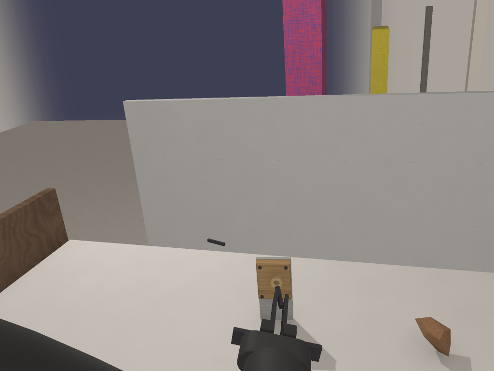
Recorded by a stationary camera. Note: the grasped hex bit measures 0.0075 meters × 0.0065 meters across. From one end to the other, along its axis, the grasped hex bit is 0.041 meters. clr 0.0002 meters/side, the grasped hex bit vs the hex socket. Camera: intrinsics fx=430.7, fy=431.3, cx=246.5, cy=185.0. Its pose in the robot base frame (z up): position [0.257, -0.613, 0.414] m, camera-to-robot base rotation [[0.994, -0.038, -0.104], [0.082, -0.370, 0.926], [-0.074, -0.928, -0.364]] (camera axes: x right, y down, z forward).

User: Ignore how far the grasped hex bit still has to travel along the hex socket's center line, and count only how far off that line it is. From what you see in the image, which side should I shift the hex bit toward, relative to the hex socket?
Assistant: The left
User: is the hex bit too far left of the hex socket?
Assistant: no
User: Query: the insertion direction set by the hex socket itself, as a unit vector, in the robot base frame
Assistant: [0.05, 1.00, 0.00]
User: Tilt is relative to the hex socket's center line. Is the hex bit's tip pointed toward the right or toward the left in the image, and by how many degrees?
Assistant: Toward the left, 10.8°
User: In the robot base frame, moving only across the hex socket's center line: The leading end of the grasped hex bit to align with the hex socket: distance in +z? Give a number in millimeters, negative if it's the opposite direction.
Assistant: 1.7
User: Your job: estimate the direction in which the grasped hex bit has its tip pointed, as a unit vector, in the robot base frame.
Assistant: [-0.14, 0.99, 0.01]
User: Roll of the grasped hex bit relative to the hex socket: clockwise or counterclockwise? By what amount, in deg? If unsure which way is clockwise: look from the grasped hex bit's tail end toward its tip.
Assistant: Hard to tell from this view: somewhere between 52.0° clockwise and 2.0° clockwise. A closer look or another angle would help.
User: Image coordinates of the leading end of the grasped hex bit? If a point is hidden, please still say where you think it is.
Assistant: [277, 287]
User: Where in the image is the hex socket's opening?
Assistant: [276, 283]
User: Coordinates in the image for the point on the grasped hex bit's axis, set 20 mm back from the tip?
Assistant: [279, 296]
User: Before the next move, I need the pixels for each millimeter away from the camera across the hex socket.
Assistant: 0.6
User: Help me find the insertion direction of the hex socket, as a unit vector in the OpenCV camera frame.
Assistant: [0.13, -0.37, 0.92]
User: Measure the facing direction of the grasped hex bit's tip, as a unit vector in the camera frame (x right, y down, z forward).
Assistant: [-0.06, -0.37, 0.93]
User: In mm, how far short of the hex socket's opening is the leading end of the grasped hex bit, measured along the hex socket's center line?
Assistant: 7.5 mm
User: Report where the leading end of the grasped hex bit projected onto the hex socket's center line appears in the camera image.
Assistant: [276, 286]
